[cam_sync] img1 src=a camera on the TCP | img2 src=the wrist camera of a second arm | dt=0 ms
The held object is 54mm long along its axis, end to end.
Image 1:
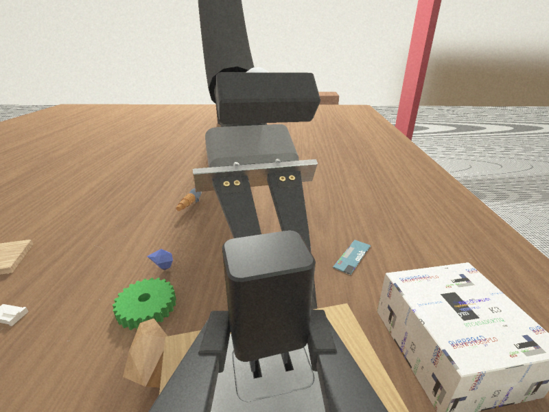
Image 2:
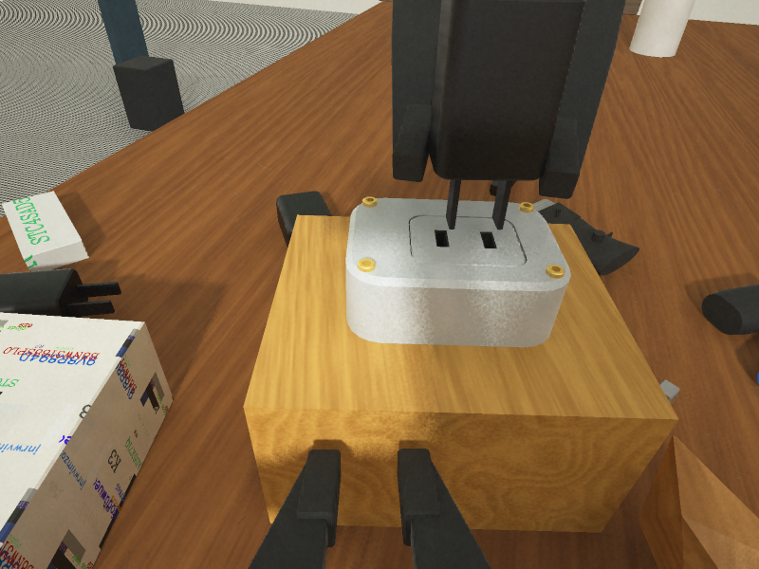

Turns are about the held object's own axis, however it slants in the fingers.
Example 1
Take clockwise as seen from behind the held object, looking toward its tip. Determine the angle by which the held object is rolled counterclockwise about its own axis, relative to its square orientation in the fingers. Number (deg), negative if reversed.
14
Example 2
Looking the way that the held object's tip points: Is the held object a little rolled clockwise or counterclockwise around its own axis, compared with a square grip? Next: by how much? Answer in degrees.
14° counterclockwise
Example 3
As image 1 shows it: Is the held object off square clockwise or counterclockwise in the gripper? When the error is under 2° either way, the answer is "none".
Counterclockwise
